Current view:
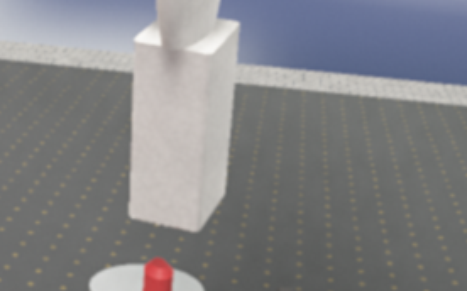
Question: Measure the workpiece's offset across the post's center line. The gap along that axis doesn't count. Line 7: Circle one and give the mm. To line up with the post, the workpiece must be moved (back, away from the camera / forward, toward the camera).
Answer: Forward, toward the camera, 0.9 mm

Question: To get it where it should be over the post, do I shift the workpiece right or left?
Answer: left

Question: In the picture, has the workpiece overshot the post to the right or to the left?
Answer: It has overshot to the right.

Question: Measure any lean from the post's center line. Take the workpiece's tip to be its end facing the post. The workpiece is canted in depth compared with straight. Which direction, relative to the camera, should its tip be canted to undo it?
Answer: Toward the camera

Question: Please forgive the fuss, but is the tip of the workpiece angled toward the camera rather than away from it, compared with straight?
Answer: No

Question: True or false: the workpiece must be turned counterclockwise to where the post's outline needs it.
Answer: True

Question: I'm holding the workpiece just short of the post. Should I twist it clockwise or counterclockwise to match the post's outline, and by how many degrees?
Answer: Counterclockwise, 28 degrees.

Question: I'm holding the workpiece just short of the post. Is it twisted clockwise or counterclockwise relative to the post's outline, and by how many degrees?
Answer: Clockwise, 28 degrees.
